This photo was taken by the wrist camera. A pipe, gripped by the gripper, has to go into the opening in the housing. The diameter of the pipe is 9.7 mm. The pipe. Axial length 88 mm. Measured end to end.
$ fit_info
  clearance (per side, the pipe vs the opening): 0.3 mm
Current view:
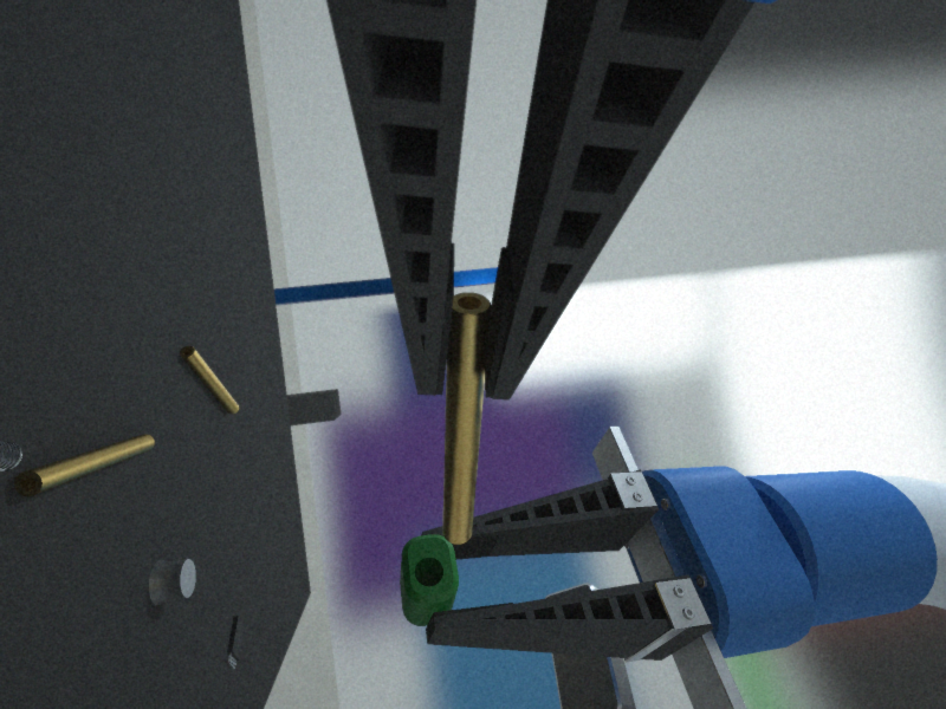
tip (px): [457, 531]
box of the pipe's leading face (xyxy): [442, 518, 472, 544]
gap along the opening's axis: 27.3 mm
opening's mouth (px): [429, 571]
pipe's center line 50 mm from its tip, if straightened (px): [477, 444]
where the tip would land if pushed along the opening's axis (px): [449, 564]
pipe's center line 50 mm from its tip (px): [463, 423]

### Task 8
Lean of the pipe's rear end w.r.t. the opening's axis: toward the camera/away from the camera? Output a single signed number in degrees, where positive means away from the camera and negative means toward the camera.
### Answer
8

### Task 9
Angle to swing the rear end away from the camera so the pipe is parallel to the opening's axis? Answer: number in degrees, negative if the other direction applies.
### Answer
-8
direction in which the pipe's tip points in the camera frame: [-0.05, 0.79, 0.61]
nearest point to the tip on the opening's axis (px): [434, 538]

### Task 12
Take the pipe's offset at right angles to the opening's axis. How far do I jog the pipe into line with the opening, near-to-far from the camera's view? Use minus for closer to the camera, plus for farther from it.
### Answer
-4.0 mm

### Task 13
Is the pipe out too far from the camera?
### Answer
Yes

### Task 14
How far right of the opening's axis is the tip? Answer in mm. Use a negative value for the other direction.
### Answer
6.8

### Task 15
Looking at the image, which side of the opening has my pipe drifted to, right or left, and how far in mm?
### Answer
Right, 6.8 mm
